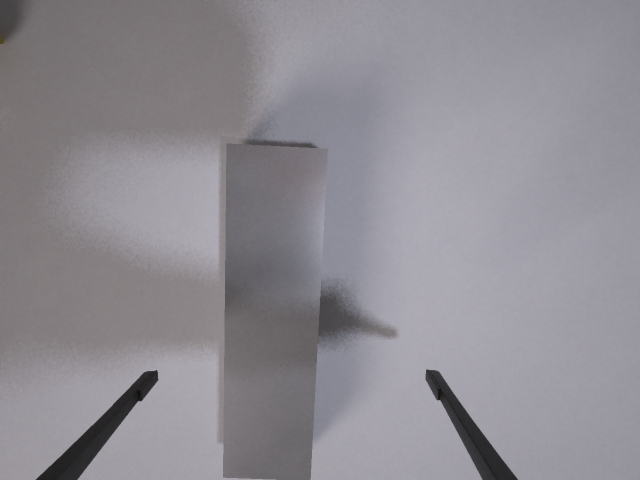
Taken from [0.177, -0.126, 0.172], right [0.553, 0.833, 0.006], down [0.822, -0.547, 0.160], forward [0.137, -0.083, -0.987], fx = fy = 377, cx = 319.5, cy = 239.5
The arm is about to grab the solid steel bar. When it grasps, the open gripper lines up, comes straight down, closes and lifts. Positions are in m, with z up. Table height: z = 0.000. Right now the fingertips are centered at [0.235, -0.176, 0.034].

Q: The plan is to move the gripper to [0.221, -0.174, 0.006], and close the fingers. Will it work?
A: Yes.
